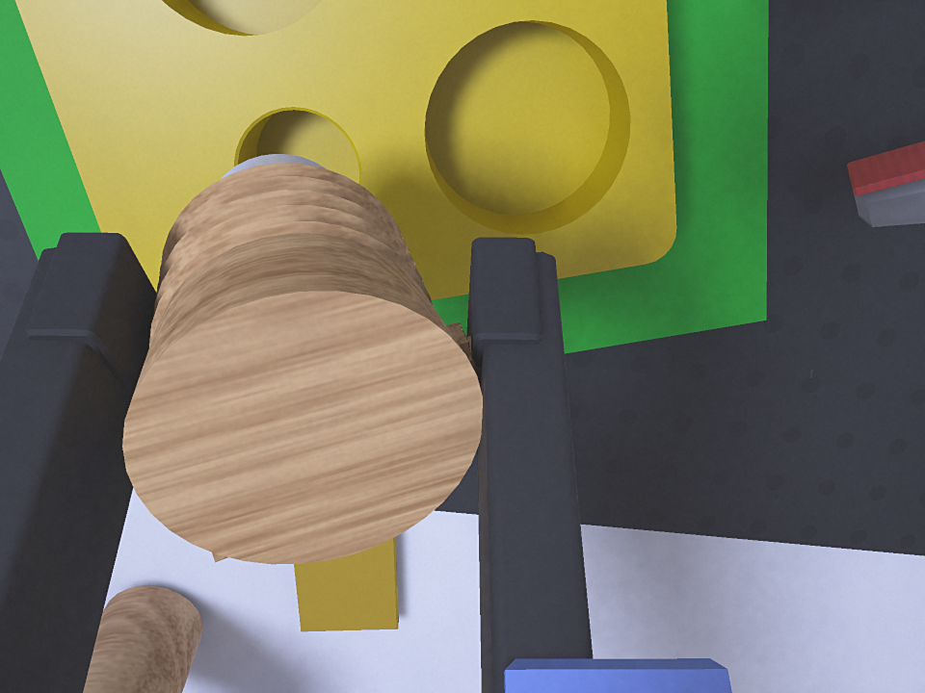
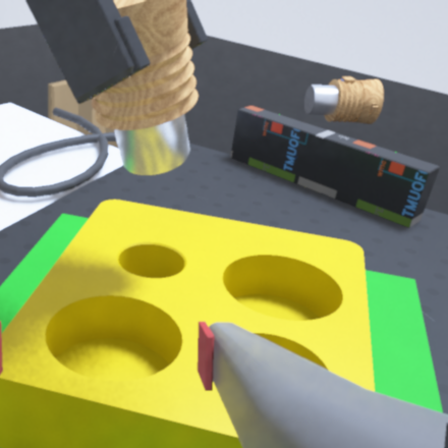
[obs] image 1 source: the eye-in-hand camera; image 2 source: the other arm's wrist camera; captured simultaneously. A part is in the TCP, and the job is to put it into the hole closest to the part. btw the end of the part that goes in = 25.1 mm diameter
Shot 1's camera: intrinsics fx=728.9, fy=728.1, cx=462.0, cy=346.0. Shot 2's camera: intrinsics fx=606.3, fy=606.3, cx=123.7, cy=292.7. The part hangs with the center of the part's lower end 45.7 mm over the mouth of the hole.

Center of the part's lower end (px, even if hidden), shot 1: [281, 222]
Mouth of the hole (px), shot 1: [298, 173]
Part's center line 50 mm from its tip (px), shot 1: [308, 398]
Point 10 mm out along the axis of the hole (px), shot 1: [291, 181]
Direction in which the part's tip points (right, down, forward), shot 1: [-0.26, -0.55, 0.79]
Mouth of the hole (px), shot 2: [151, 259]
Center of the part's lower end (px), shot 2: [156, 157]
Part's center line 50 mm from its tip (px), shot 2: [128, 16]
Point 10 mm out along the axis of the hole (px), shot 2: [153, 238]
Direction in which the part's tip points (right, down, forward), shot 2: [0.21, 0.74, 0.64]
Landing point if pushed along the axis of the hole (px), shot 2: [146, 264]
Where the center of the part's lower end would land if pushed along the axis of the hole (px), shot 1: [318, 174]

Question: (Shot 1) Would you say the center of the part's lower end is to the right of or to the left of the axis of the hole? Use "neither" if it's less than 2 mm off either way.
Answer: Right

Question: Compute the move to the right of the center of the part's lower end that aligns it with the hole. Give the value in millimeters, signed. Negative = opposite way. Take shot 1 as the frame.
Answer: -4.5

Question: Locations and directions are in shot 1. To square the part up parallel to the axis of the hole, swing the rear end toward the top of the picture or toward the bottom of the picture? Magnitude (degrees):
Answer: Up, 10.9°

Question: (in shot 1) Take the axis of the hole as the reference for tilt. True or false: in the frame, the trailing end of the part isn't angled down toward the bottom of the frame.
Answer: False

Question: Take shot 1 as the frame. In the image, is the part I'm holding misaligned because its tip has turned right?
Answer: No

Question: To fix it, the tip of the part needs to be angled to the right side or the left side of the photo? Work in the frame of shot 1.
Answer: It needs to be angled to the right side.

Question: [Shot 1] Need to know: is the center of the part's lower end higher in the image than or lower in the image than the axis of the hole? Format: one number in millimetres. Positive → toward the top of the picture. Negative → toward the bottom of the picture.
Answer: -0.4

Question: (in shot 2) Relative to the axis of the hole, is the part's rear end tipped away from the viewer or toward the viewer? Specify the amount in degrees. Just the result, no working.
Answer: Toward, 8.2°
